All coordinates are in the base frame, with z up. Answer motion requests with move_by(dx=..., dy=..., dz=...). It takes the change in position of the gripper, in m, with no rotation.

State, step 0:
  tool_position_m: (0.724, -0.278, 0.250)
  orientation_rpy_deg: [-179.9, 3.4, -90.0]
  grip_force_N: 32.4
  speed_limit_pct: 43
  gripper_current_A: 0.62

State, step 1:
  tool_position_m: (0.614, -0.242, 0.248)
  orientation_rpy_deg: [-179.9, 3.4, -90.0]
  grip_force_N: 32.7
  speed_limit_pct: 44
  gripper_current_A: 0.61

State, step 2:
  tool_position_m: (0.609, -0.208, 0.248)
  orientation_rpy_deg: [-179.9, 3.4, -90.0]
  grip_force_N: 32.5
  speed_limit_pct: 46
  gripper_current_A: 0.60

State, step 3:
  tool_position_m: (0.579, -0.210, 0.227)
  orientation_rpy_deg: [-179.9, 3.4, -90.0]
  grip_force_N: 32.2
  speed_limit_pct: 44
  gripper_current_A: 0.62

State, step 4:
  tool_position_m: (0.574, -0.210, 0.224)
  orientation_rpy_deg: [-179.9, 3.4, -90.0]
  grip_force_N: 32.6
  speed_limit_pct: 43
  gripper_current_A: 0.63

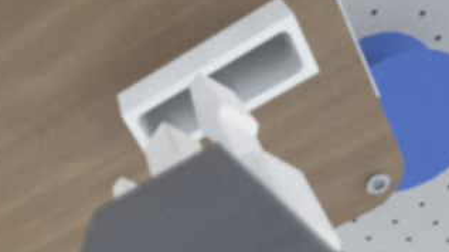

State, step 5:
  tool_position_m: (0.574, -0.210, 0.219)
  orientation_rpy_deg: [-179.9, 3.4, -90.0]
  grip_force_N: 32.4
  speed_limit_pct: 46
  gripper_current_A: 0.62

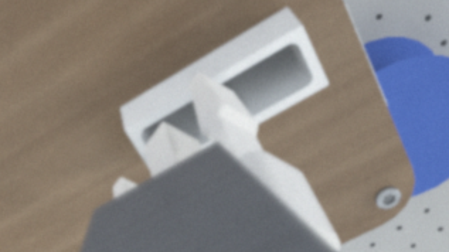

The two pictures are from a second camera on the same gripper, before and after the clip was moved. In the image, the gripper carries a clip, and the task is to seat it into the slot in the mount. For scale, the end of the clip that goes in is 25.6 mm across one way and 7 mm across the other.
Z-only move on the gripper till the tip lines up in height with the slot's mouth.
move_by(dx=0.000, dy=0.000, dz=-0.001)
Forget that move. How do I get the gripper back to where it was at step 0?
move_by(dx=0.150, dy=-0.068, dz=0.031)
